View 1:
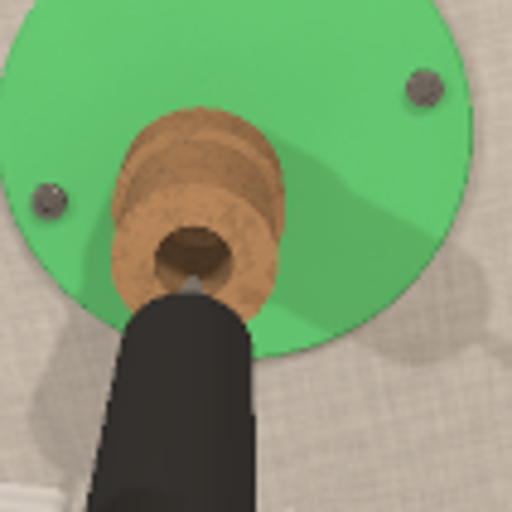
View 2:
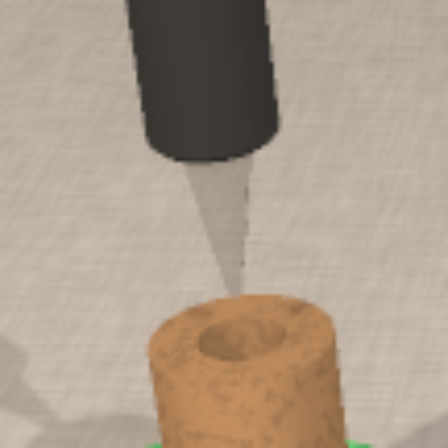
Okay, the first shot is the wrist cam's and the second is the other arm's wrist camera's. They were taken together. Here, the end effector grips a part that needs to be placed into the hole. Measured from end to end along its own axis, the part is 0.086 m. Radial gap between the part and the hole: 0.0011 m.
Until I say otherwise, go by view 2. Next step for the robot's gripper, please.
It's lined up and straight, so slide it straight in.
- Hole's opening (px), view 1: (193, 263)
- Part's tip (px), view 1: (193, 282)
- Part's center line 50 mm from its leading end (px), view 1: (174, 473)
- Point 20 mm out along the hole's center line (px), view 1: (188, 321)
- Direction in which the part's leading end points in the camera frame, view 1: [0.04, -0.35, 0.94]
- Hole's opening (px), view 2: (241, 338)
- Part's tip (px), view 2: (234, 292)
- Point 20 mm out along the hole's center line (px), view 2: (222, 197)
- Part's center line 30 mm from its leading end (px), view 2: (205, 72)
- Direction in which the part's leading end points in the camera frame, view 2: [0.08, 0.86, 0.50]
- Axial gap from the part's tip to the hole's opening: 6.5 mm
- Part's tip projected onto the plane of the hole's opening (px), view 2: (240, 337)
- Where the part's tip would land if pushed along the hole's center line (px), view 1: (194, 264)
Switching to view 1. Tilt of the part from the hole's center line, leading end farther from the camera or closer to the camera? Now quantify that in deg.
0°
